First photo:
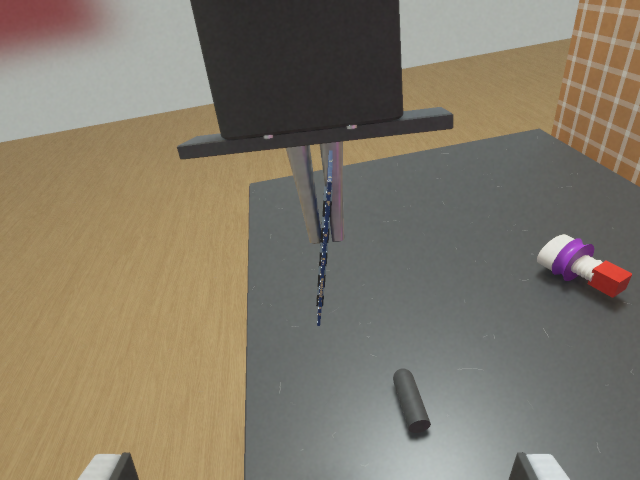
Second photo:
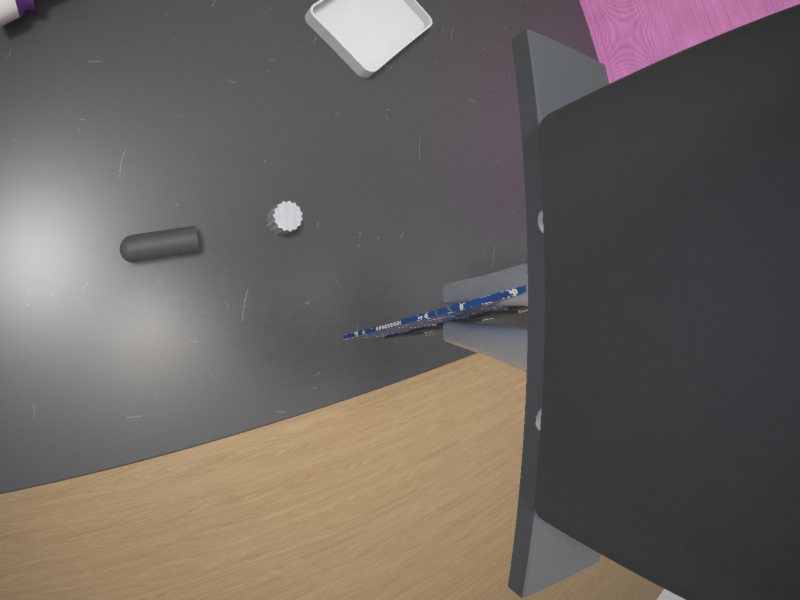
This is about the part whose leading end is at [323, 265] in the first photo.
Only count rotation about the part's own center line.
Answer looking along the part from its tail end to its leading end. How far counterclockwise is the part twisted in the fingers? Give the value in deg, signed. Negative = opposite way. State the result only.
11

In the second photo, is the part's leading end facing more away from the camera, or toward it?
away

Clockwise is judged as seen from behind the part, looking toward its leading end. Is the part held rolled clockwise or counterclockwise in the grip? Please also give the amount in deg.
counterclockwise, 11°
